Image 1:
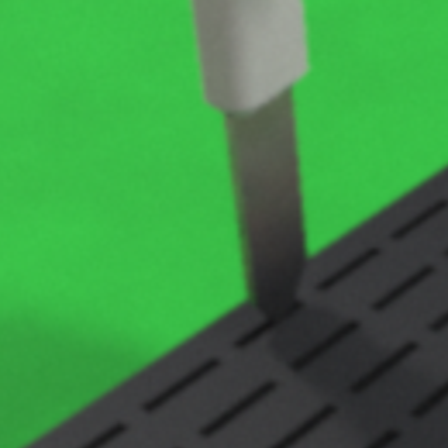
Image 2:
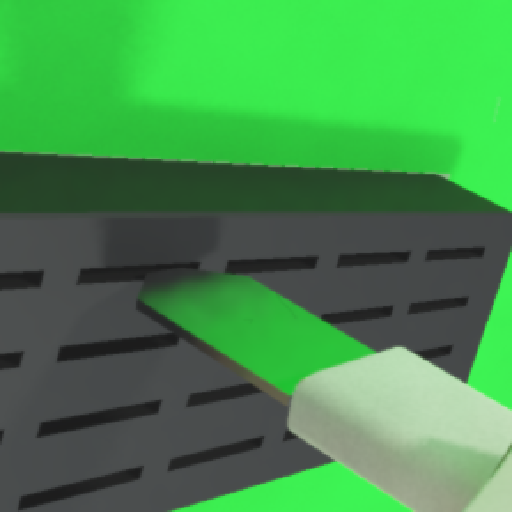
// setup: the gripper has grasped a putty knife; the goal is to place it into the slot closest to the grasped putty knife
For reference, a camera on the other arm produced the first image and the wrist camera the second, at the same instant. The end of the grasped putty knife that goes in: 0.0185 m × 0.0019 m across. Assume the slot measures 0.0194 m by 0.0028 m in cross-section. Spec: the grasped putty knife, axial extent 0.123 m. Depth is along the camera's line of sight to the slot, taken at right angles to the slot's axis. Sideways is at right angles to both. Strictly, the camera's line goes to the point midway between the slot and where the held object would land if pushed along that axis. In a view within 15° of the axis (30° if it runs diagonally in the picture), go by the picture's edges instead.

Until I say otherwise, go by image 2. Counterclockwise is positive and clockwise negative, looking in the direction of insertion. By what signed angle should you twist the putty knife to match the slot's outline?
-7.6°
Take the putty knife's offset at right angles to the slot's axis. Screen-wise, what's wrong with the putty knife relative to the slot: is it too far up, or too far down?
It's too far up on the screen.
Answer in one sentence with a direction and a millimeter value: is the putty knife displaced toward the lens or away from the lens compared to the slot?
It is displaced 3.0 mm away from the lens.
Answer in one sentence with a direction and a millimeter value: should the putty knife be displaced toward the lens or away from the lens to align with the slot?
It should be displaced 3.0 mm toward the lens.
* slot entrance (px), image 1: (269,323)
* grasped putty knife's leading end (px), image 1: (282,315)
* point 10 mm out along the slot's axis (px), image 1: (264,276)
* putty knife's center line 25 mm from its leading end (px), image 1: (268,192)
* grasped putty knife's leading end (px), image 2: (163,272)
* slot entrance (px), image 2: (142,272)
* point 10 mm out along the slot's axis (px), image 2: (181,297)
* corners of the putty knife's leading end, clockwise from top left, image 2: (146,273), (180,267), (180,272), (146,278)
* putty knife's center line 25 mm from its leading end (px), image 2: (264,335)
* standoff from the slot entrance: 0.1 mm
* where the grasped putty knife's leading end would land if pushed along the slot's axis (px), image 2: (163,272)
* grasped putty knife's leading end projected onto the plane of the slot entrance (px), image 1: (282,315)
